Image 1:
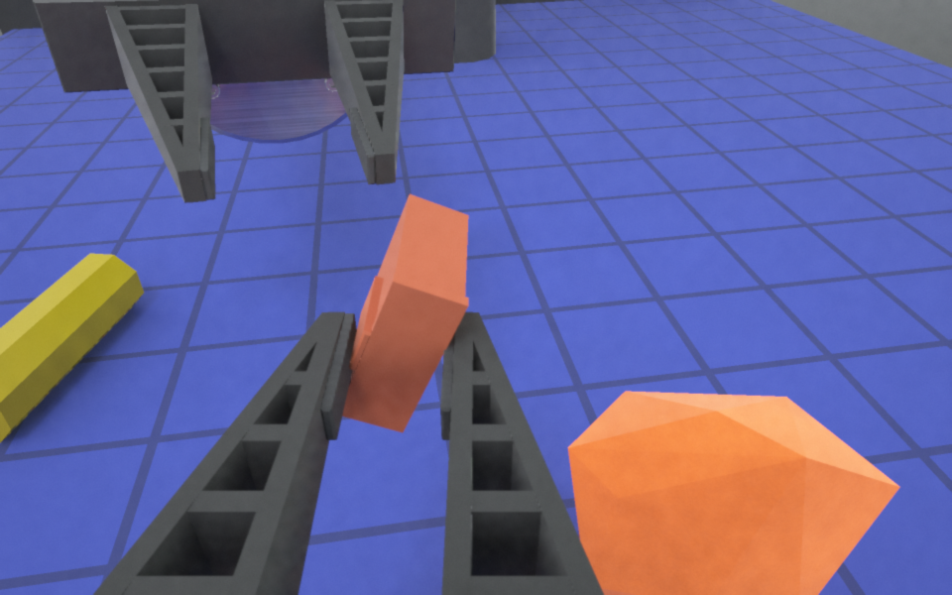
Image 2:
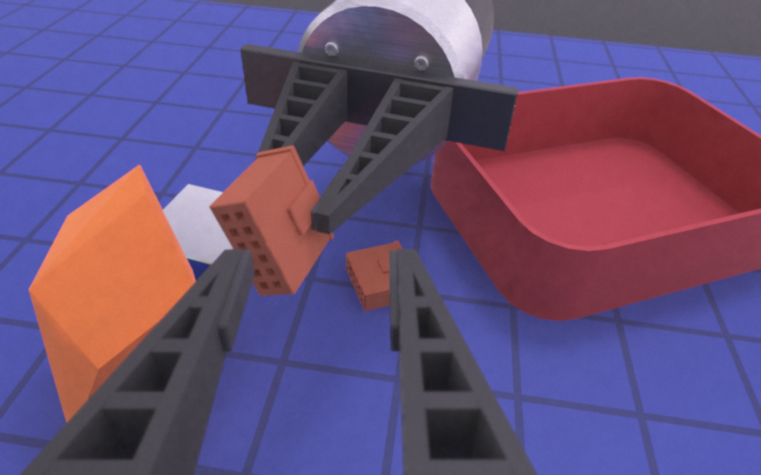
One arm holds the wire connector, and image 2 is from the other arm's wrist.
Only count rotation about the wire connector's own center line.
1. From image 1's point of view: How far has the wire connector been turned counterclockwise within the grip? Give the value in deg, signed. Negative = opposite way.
-22
